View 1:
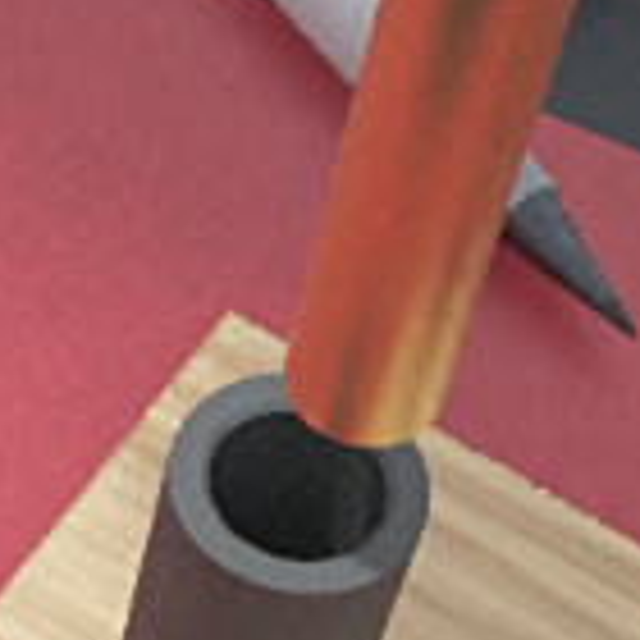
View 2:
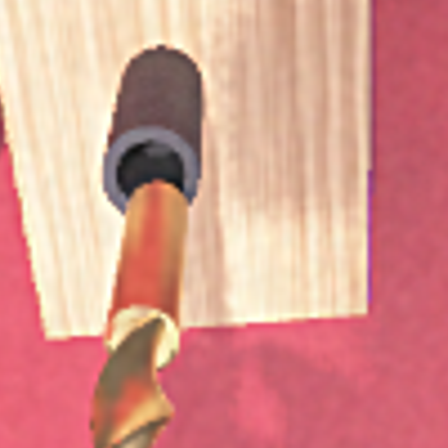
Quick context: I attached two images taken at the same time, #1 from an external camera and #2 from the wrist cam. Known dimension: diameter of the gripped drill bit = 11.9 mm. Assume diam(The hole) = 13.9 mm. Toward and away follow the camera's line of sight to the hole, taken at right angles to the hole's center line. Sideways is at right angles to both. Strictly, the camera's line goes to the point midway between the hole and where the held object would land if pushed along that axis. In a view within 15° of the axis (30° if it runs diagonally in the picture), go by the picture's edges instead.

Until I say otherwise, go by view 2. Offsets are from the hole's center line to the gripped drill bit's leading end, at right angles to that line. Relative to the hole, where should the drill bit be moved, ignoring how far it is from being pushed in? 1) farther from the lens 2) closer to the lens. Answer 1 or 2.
2
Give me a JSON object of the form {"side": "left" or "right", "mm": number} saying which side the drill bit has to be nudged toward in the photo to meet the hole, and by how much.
{"side": "left", "mm": 2.3}
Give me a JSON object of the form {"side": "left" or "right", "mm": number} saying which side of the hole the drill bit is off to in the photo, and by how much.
{"side": "right", "mm": 2.3}
